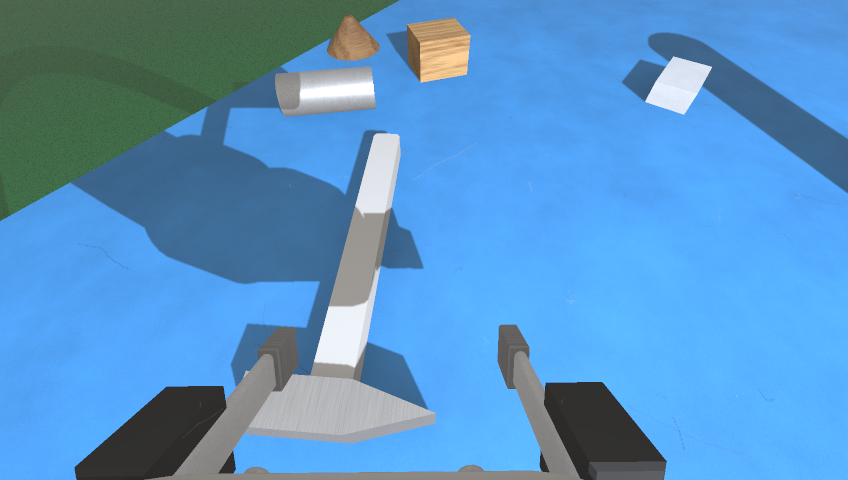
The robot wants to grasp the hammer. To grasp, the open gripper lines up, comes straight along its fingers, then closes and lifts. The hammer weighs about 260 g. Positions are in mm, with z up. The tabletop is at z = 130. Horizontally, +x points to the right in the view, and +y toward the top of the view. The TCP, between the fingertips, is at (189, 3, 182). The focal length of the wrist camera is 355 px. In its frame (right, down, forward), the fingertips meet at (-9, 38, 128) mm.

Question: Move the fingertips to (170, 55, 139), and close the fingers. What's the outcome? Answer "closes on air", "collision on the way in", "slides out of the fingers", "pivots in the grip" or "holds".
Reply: holds

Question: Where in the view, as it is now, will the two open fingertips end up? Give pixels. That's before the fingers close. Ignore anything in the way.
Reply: (307, 282) and (439, 280)

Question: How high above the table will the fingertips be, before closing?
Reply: 9 mm

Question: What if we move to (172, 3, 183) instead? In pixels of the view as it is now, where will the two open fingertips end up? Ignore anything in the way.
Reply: (249, 345) and (450, 343)

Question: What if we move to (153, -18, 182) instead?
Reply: (171, 410) and (394, 408)

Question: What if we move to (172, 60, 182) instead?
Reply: (288, 224) and (445, 222)

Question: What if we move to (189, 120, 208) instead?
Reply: (332, 98) and (476, 96)

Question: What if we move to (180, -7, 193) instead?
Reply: (253, 364) and (479, 362)

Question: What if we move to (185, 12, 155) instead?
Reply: (312, 349) and (477, 347)

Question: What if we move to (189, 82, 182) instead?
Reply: (332, 190) and (477, 188)

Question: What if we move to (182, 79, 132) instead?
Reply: (337, 253) and (457, 252)
